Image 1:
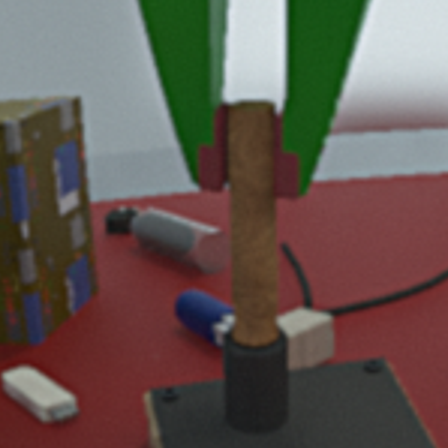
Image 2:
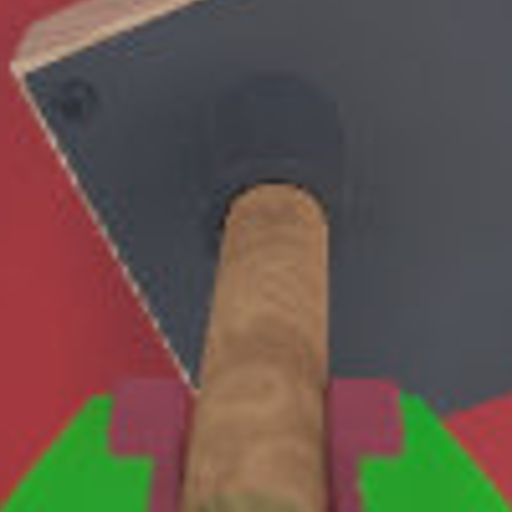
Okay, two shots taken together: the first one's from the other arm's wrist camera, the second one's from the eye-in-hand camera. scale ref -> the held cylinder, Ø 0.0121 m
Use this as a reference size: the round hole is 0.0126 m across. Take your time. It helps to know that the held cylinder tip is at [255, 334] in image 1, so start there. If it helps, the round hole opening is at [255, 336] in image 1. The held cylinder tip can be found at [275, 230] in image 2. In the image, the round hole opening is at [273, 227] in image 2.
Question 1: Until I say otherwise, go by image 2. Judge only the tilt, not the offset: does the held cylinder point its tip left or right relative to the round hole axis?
Right
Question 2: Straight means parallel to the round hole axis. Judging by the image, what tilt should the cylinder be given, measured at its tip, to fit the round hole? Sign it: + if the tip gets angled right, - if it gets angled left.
-2°
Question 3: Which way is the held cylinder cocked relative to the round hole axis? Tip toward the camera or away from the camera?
Away
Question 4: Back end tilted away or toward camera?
toward
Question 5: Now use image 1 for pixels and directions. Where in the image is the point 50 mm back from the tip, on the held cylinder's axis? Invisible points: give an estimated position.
[252, 156]
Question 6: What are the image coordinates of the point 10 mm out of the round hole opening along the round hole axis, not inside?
[254, 304]
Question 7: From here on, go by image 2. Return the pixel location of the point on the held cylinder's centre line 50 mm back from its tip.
[256, 462]
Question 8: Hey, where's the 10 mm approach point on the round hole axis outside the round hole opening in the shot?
[273, 269]
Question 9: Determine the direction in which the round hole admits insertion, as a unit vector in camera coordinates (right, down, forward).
[0.02, -0.40, 0.92]
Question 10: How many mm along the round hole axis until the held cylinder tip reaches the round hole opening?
1 mm
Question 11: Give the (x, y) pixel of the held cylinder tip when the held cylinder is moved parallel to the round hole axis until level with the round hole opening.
[275, 228]
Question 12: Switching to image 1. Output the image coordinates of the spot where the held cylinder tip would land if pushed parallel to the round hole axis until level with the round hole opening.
[255, 337]
